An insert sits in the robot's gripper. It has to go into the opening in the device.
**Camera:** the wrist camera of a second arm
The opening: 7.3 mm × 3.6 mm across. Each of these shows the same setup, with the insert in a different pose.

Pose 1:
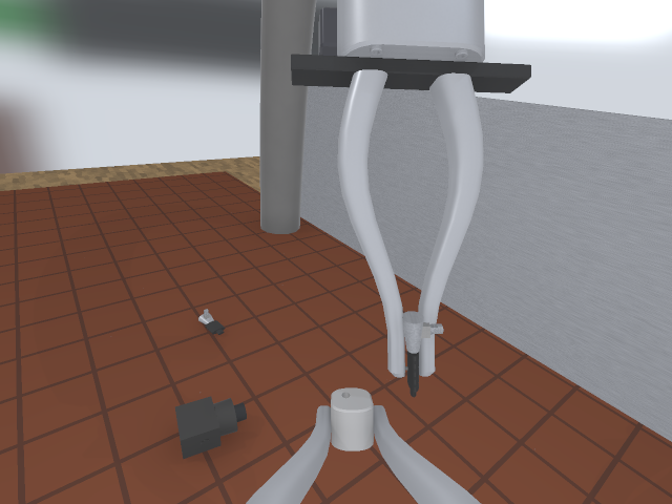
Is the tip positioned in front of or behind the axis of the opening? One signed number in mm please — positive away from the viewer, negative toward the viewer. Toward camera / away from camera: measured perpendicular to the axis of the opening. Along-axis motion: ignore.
-1.3

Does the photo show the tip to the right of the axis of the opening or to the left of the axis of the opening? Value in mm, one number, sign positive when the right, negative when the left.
29.2

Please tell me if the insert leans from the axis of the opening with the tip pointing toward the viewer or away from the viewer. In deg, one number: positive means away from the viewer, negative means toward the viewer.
12

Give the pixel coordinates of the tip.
[413, 393]

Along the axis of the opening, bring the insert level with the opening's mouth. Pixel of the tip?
[413, 398]

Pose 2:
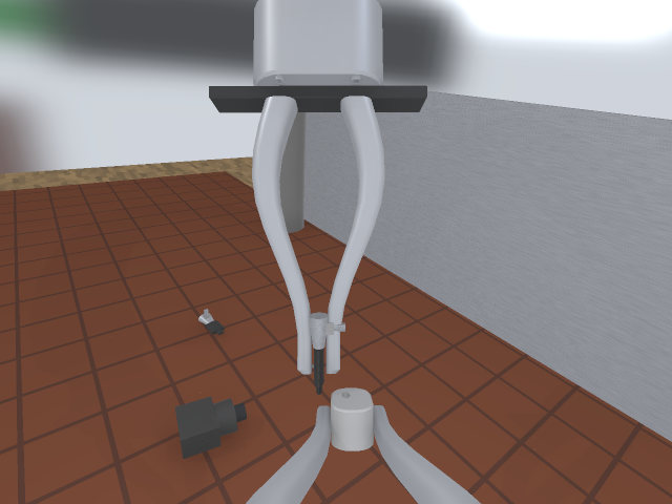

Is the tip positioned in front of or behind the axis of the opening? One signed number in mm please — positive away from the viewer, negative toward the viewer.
3.5

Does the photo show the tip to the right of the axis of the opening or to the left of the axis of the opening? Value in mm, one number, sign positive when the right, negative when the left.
-12.0

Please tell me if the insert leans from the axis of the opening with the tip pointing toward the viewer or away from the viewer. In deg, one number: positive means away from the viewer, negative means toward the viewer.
3

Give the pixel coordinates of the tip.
[319, 391]

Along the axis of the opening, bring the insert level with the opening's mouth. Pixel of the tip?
[319, 392]

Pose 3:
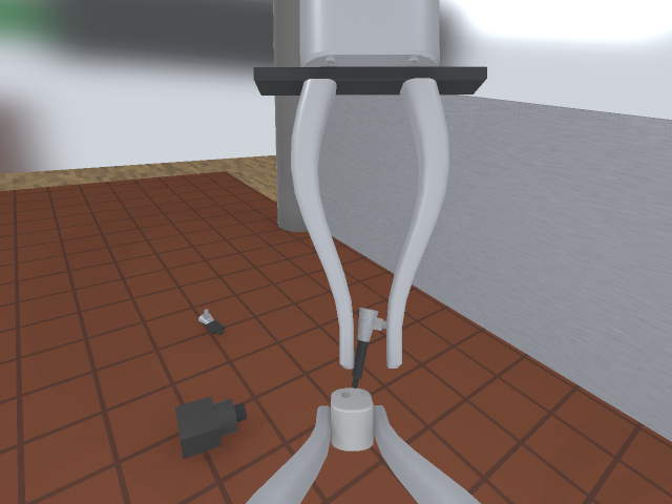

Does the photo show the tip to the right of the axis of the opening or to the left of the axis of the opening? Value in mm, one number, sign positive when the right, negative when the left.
3.8

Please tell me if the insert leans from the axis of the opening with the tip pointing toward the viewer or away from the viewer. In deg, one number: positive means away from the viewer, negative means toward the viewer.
-7

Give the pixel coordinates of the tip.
[354, 386]

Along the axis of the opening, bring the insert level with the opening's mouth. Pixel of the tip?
[354, 395]

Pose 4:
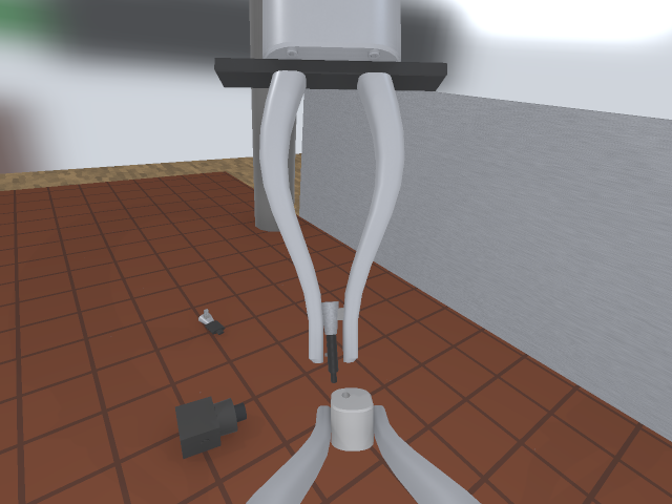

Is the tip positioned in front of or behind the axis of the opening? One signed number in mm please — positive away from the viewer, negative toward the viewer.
-1.7

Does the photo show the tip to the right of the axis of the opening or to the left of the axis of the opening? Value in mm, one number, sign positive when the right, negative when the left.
-5.2

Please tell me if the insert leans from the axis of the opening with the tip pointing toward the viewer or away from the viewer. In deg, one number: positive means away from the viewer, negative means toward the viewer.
-6

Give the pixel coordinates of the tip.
[334, 381]

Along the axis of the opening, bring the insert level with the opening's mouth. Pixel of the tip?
[334, 396]

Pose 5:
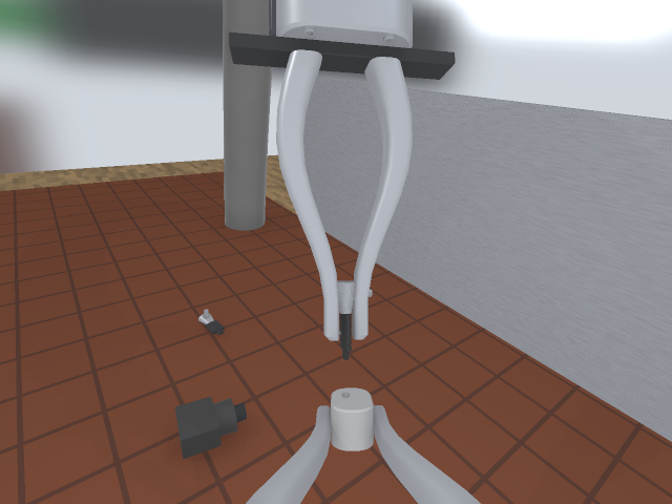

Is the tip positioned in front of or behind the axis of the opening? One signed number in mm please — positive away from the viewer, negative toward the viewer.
3.3

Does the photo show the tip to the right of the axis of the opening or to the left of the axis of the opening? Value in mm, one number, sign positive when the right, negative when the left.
0.0

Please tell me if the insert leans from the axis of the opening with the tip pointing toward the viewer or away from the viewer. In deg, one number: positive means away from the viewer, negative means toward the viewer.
0

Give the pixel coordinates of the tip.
[345, 358]

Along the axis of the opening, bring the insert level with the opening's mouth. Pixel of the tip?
[345, 392]

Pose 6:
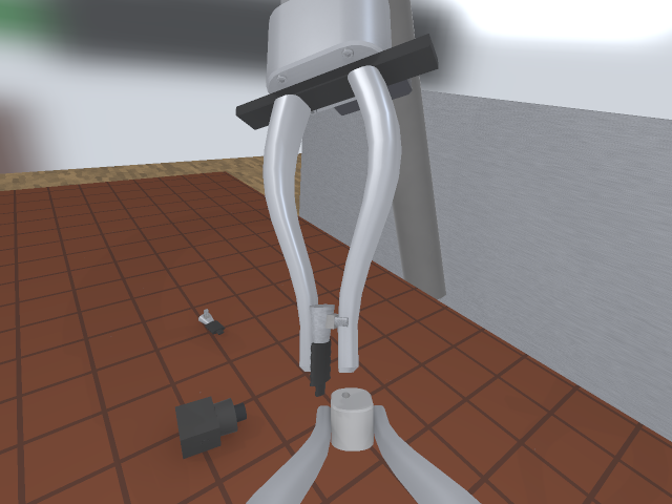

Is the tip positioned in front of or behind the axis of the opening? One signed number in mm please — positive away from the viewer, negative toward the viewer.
-18.6

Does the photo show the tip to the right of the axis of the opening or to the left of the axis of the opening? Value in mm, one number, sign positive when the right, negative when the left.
-10.7

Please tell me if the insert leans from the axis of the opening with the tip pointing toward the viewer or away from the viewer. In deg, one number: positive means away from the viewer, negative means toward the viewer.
-2

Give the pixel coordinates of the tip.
[320, 394]

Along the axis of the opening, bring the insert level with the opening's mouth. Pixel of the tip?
[320, 413]

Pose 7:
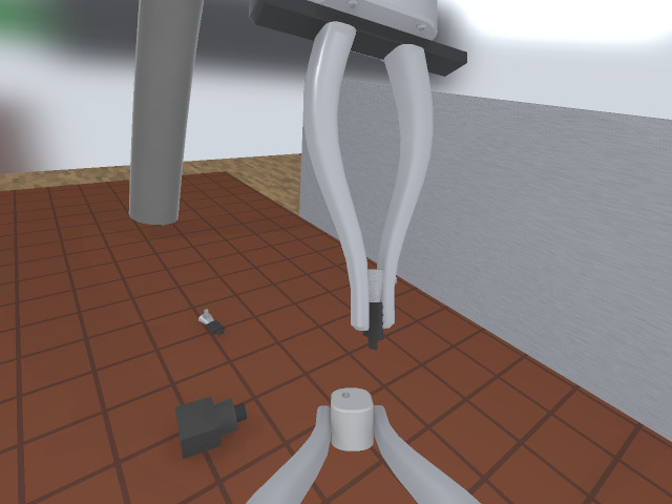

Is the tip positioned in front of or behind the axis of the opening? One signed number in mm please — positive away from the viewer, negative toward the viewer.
-0.8

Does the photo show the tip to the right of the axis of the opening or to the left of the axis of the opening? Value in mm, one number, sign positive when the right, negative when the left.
11.9

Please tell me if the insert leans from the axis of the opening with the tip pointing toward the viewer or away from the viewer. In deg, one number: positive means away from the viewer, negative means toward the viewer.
0

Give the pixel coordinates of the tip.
[372, 348]

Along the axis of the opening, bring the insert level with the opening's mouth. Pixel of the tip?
[373, 396]

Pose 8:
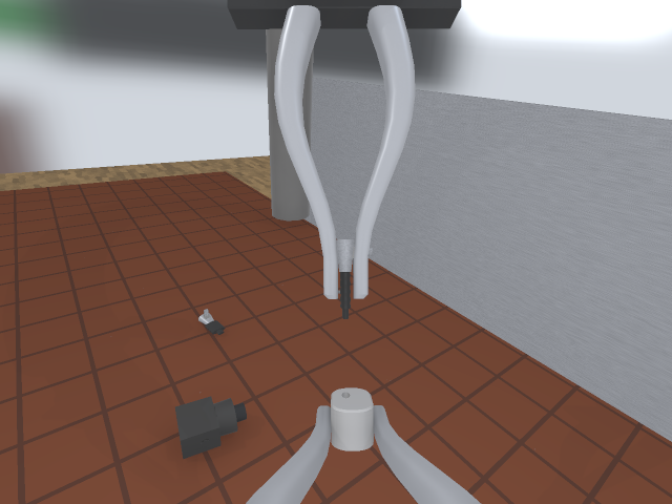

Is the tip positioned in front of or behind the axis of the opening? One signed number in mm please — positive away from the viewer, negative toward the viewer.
0.0

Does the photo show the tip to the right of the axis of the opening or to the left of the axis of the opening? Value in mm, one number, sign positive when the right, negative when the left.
0.0

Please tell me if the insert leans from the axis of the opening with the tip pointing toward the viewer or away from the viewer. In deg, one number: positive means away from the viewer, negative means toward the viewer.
0

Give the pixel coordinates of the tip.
[345, 318]

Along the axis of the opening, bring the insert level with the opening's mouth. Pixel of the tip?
[345, 395]
